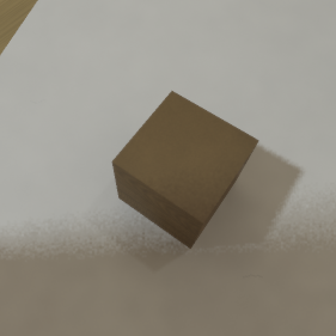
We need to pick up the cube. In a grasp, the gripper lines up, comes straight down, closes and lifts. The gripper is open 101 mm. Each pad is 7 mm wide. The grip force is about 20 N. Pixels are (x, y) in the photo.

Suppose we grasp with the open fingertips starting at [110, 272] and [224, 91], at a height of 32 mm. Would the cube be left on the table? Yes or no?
No
